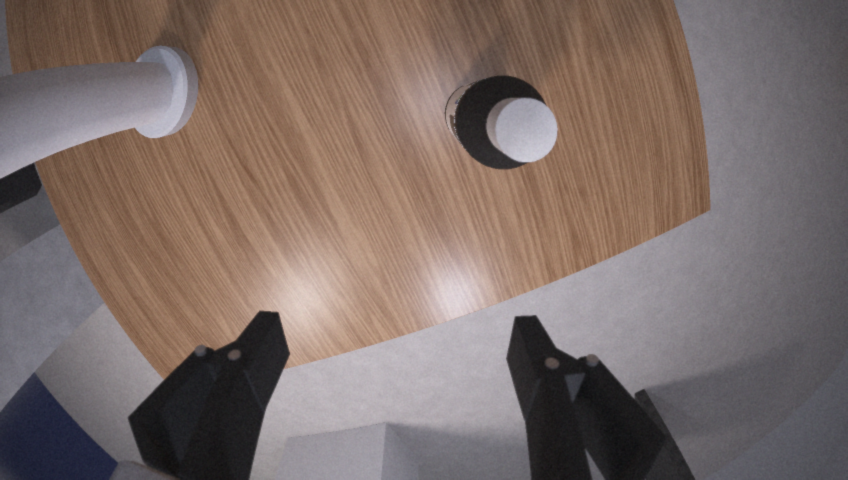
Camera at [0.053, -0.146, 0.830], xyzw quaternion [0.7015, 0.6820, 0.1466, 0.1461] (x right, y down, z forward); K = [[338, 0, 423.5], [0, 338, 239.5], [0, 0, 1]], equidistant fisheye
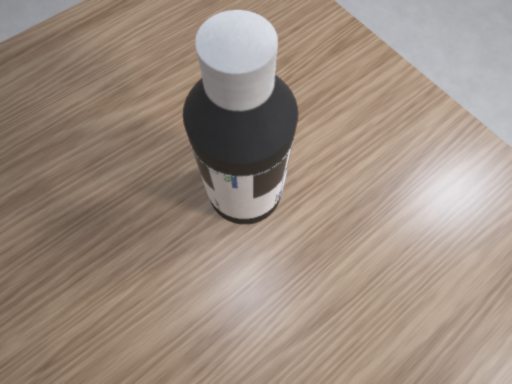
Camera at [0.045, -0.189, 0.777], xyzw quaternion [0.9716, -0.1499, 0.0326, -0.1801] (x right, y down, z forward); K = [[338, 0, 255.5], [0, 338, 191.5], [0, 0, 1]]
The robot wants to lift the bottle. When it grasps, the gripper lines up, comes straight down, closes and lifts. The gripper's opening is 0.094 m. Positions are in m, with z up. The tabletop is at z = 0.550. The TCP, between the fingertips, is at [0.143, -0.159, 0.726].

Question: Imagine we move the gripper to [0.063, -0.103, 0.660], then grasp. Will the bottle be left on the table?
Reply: No
